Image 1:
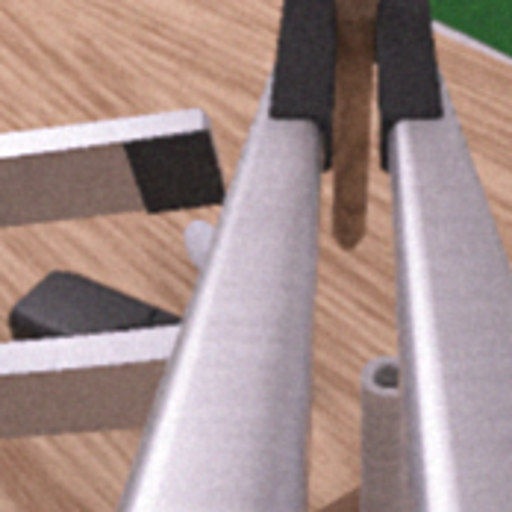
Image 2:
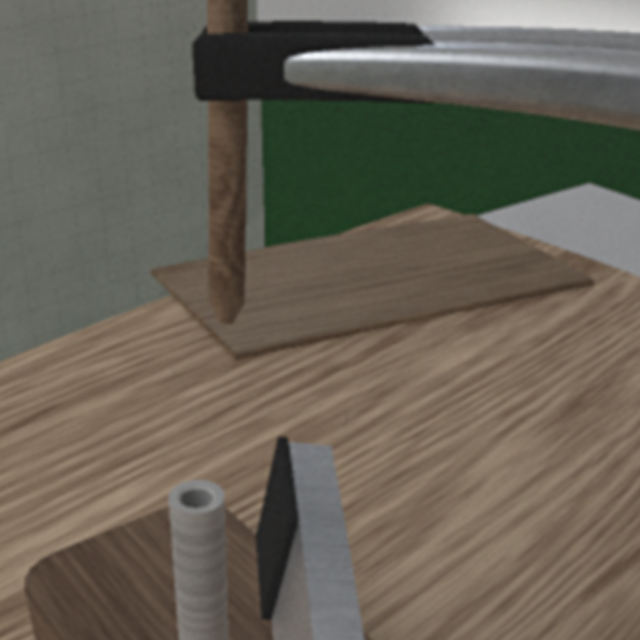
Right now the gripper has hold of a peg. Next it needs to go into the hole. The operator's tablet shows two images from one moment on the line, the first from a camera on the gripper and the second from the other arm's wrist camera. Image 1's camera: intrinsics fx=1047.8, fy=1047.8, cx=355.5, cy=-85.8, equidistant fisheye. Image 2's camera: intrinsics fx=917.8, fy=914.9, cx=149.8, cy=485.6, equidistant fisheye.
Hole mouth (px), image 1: (388, 375)
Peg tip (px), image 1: (348, 246)
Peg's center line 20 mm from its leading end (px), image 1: (352, 129)
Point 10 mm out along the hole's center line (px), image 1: (389, 332)
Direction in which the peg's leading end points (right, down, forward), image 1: [-0.03, 0.90, 0.43]
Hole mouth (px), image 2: (196, 496)
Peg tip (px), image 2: (226, 321)
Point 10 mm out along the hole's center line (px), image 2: (193, 442)
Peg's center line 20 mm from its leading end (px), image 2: (227, 173)
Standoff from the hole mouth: 33.3 mm
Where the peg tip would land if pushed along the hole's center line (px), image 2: (232, 522)
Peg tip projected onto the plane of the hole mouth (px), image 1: (349, 404)
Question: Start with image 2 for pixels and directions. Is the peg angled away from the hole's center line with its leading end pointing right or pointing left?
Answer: Left
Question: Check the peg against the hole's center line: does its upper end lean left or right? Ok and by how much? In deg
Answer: 3° right
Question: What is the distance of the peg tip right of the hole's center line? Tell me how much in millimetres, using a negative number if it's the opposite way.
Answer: +5.3
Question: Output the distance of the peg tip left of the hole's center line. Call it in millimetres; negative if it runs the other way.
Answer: -5.3
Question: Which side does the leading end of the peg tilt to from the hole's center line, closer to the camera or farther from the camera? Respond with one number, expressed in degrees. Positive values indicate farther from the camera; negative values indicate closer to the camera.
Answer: -1
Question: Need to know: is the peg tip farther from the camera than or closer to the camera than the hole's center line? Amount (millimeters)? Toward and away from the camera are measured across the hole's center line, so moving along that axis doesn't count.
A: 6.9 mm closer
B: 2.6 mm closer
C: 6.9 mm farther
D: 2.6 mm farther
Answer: A
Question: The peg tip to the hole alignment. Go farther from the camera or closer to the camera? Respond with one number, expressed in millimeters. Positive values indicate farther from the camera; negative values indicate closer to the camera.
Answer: +6.9
